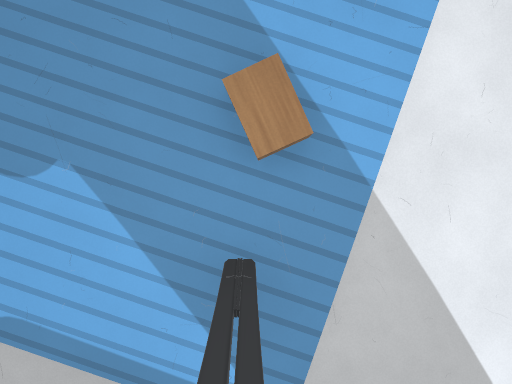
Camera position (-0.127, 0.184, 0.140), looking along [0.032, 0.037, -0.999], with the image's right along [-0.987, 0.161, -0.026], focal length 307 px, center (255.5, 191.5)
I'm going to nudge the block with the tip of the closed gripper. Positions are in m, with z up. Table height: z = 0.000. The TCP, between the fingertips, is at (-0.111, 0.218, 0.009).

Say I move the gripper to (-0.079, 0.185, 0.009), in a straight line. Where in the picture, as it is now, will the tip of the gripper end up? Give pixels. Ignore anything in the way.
(154, 199)

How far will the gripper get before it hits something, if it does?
All the way
